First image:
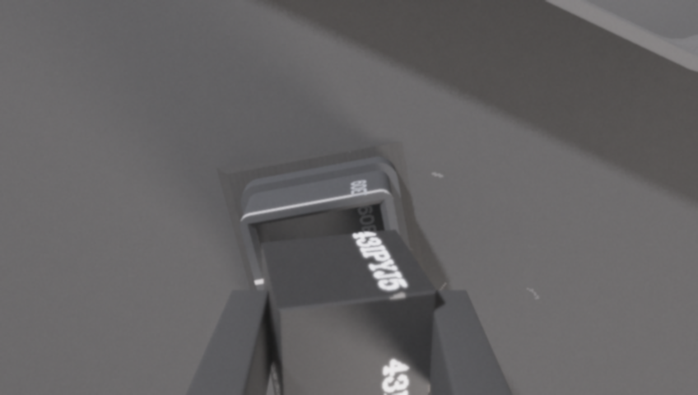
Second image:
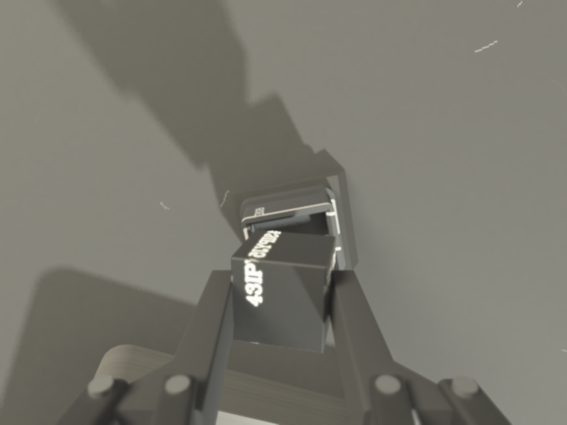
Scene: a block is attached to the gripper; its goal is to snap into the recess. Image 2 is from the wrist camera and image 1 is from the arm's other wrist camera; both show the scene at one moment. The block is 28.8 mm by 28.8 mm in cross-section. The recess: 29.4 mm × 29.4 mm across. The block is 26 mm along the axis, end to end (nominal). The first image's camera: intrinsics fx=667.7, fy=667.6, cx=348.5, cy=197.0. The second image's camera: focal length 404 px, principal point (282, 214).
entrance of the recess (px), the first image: (329, 273)
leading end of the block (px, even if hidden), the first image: (329, 293)
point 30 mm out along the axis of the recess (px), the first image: (325, 344)
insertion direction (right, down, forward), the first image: [0.00, -0.36, 0.93]
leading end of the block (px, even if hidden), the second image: (294, 270)
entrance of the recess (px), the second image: (294, 254)
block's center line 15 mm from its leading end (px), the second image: (285, 289)
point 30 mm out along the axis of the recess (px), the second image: (297, 294)
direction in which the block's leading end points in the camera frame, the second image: [0.23, -0.29, 0.93]
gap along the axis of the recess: 11.5 mm
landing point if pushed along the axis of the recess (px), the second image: (293, 256)
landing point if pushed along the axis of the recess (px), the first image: (331, 269)
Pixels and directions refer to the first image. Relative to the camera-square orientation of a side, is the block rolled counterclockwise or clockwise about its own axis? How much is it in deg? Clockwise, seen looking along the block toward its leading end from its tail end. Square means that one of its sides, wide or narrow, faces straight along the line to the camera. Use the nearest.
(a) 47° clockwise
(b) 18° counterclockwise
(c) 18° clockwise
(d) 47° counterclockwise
c
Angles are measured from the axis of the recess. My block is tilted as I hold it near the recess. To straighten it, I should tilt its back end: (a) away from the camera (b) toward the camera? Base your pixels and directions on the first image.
b
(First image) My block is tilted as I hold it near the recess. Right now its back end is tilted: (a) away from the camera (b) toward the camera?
a
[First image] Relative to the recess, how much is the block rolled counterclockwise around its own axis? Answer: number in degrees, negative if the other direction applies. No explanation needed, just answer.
-11
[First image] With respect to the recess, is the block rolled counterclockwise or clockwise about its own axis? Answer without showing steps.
clockwise
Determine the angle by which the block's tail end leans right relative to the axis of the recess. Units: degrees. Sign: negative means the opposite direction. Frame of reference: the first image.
13
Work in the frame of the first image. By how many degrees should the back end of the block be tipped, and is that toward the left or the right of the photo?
13°, toward the left.
